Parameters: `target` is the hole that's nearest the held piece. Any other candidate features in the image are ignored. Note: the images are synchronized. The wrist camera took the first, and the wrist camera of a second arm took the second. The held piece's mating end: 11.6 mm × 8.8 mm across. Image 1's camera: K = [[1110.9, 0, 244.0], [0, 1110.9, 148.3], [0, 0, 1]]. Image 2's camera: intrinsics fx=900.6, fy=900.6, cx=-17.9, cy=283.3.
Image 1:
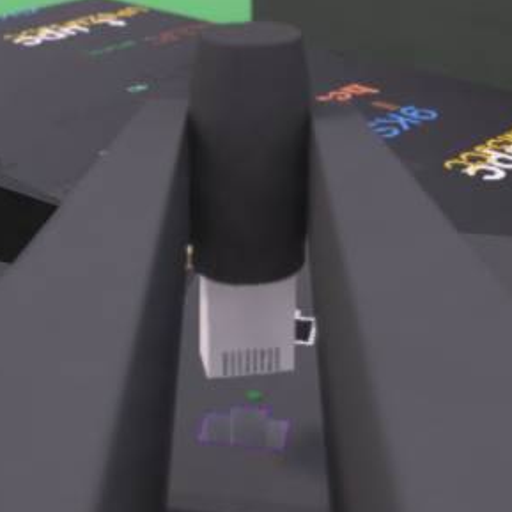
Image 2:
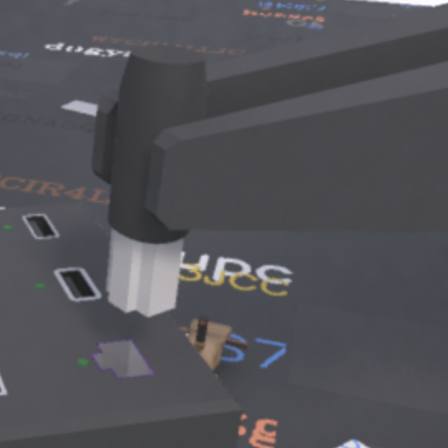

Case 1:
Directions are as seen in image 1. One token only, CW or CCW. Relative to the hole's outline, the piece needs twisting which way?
CW
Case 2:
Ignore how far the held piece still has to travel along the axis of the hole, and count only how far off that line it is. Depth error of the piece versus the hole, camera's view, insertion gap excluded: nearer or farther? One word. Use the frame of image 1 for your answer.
nearer
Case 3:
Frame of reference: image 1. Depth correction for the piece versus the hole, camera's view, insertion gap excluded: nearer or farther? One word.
farther
